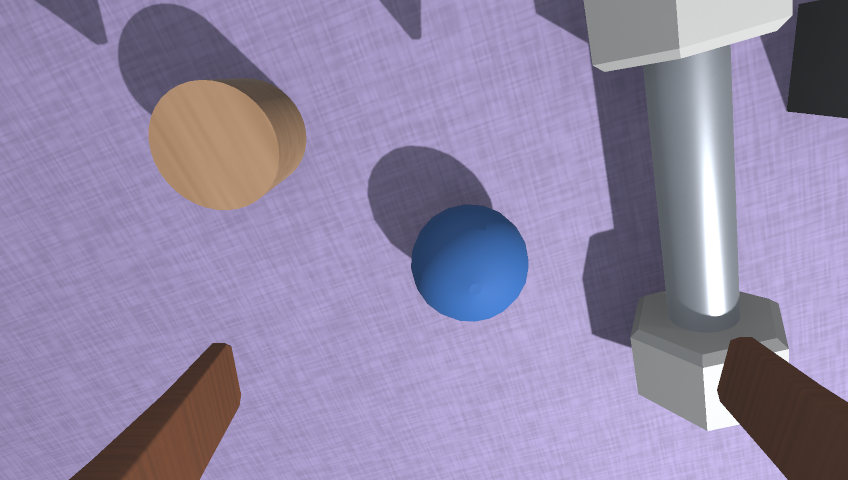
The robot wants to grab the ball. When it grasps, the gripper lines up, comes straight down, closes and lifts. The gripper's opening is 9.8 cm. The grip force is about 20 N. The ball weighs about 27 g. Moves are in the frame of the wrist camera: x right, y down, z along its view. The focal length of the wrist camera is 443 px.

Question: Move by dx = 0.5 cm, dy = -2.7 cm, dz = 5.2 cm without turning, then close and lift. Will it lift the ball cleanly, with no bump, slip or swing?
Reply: No
